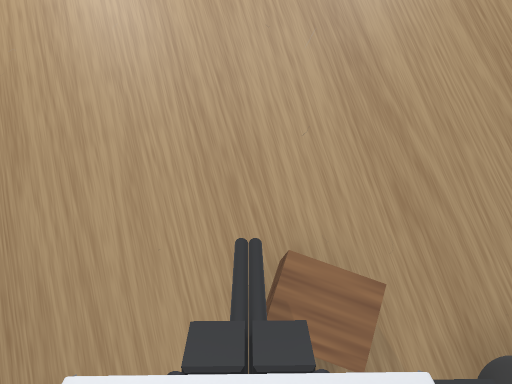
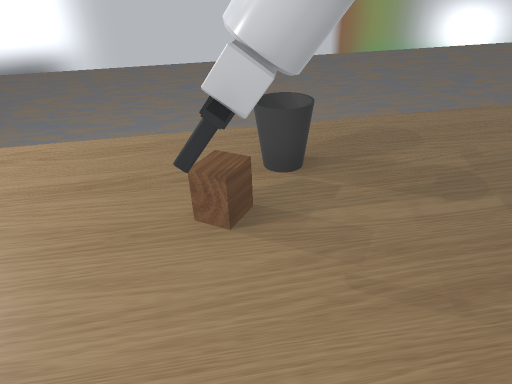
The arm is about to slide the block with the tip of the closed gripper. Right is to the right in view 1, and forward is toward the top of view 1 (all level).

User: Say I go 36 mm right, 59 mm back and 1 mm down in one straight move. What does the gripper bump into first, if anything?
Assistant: Nothing
